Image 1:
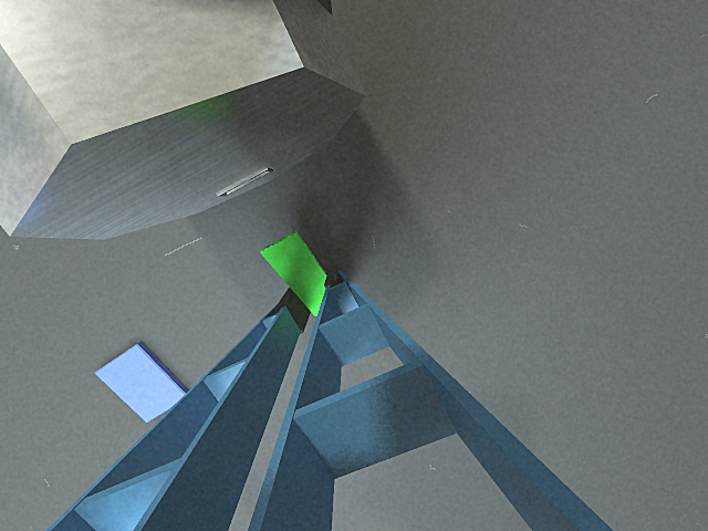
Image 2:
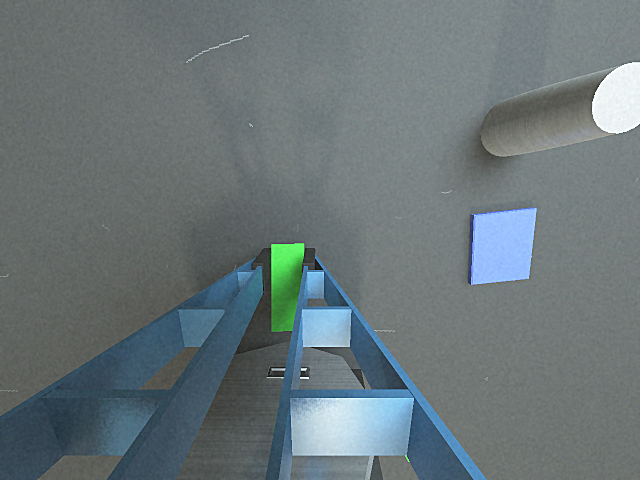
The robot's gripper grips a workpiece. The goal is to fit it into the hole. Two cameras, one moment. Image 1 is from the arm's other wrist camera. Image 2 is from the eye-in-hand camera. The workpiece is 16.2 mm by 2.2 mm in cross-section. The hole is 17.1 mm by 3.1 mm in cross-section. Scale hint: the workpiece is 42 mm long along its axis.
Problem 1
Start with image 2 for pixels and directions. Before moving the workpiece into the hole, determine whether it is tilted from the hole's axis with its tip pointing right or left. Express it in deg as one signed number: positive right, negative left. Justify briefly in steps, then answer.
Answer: Tip at (288, 330)
30 mm back along its center line: (288, 268)
If it were straight, that would be at (286, 273)
The difference has a component of 2.3 px right
At about 2.11 px/mm, that's 2.3 / 2.11 = 1.1 mm
Its tail end leans asin(1.1 / 30) = 2° that way, so its tip points left
Answer: -2
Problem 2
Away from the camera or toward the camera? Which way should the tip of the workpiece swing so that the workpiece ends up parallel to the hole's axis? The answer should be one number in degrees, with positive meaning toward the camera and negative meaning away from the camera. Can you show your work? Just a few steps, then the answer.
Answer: If it were straight, the workpiece would be seen about 55° from end-on
It's seen about 76° from end-on
Its tail end leans 76 - 55 = 21° away from the camera, so its tip points toward the camera
Answer: -21
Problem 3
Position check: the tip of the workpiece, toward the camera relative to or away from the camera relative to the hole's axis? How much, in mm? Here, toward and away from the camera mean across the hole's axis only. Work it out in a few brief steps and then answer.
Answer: Image 2: tip at (288, 330), hole at (288, 371)
Image 1: tip at (277, 241), hole at (246, 183)
Let g be the gap along the axis, d the offset away from image 2's camera, and s the offset to the right in image 2
s ≈ 0.9 mm
In image 2 it looks 17.6 mm out along the axis: 0.73 g + 0.69 d = 17.6
In image 1 it looks 23.2 mm out along the axis: 0.98 g + 0.17 d + 0.09 s = 23.2
Solving: g = 23.5 mm, d = 0.7 mm
Answer: away, 0.7 mm
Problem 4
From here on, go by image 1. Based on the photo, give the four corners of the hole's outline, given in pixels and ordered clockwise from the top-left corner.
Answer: (224, 194), (265, 172), (267, 172), (227, 194)
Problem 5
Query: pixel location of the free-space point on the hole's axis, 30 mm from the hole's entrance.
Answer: (287, 255)
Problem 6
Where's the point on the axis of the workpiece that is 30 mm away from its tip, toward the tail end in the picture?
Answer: (317, 291)
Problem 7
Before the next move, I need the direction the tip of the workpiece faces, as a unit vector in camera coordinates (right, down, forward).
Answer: [-0.43, -0.70, -0.57]
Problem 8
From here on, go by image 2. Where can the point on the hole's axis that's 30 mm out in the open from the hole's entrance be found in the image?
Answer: (286, 319)
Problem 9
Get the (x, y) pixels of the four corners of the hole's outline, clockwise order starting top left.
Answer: (272, 369), (305, 369), (305, 374), (271, 374)
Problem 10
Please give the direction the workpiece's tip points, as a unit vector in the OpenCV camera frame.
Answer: [0.02, 0.99, -0.11]
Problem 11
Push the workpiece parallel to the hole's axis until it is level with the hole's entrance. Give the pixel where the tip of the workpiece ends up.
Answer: (290, 370)
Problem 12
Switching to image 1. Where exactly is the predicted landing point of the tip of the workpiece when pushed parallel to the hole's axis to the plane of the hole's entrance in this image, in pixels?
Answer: (245, 184)
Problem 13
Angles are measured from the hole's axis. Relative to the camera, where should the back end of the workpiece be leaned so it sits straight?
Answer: Toward the camera
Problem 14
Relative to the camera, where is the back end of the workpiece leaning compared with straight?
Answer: Away from the camera
